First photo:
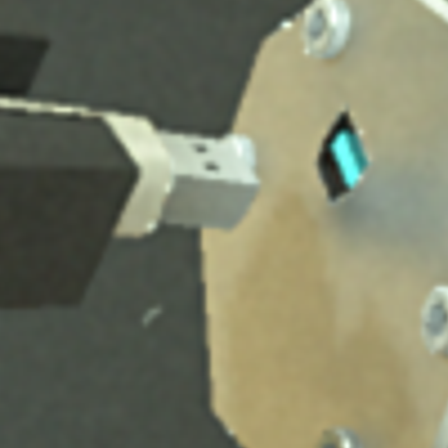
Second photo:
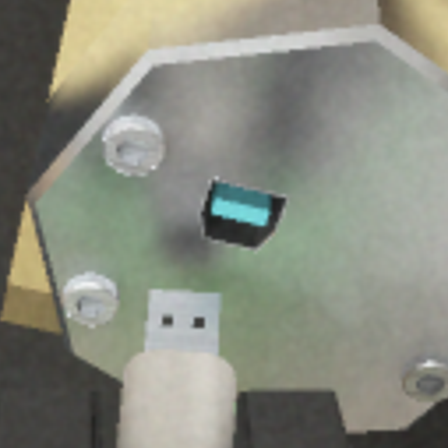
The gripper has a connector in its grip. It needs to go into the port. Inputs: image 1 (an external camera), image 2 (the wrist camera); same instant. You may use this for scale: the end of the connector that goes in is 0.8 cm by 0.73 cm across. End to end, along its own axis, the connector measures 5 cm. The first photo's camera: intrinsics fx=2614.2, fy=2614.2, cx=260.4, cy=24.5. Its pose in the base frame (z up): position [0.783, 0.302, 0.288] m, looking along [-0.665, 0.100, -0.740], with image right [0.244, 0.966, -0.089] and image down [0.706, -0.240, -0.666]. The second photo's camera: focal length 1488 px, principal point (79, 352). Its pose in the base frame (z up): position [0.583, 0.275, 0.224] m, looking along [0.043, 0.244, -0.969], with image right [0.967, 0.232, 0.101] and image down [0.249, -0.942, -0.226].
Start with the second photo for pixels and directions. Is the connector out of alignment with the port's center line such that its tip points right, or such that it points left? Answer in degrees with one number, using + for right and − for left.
-1
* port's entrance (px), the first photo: (340, 159)
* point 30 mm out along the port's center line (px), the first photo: (101, 122)
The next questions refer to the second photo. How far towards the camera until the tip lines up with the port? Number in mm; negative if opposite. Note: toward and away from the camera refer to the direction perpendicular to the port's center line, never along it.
9
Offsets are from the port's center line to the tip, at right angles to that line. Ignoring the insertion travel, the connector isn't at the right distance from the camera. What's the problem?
It's too far from the camera.
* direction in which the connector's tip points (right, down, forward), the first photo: [0.84, 0.14, 0.53]
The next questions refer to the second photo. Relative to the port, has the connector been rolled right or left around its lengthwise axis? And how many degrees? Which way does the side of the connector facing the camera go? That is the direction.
11° left
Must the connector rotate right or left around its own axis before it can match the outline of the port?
right
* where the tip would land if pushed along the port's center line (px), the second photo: (187, 277)
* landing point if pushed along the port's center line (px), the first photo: (287, 197)
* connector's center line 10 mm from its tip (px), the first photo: (159, 180)
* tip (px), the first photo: (236, 189)
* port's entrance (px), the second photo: (240, 216)
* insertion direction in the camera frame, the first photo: [0.85, 0.15, 0.51]
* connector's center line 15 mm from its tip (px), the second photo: (178, 403)
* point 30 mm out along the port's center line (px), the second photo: (229, 395)
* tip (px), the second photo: (183, 314)
